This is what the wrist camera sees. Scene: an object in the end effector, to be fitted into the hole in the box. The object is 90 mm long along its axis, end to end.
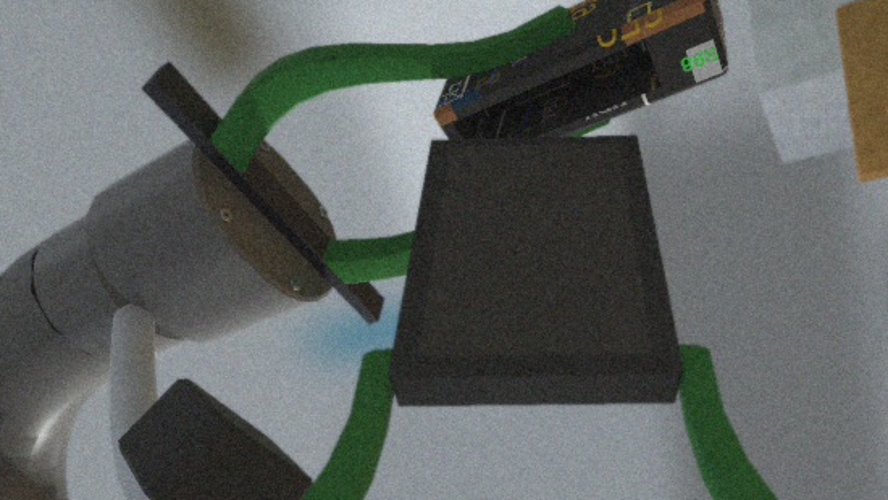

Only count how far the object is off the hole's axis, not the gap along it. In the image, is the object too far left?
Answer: Yes
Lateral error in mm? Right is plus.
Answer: -2.5 mm
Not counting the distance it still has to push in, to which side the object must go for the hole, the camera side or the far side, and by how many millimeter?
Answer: To the camera side, 8.0 mm.
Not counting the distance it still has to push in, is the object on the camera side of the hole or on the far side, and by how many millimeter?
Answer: On the far side, 8.0 mm.
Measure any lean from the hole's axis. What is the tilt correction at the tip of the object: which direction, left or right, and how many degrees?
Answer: Right, 6.5°
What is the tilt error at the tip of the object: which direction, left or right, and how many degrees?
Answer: Left, 6.5°
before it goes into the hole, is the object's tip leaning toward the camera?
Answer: no
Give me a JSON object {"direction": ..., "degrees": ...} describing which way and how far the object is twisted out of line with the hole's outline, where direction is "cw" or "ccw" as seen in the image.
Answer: {"direction": "cw", "degrees": 25.8}
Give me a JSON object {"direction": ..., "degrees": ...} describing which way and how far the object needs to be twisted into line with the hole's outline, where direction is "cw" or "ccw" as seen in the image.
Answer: {"direction": "ccw", "degrees": 25.8}
